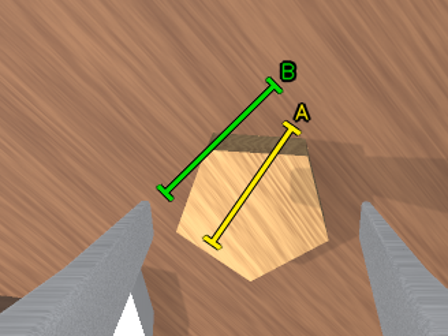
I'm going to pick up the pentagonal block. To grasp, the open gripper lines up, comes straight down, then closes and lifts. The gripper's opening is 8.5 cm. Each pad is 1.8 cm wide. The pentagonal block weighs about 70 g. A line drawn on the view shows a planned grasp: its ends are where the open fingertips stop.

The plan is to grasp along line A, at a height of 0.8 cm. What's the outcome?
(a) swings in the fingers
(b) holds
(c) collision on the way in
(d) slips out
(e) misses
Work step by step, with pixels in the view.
Open fingertips: (212, 242) and (291, 128)
Way in: clear.
The fingers overlap it by 1.8 cm from their tips.
Width at the pads: 7.7 cm
Once gripped, the pads press on it about 20° from head-on.
Weight: about 70 g
Center of mass: (255, 202), 0.6 cm horizontally from the middle of where it's gripped
The pads can hold that.
Answer: b
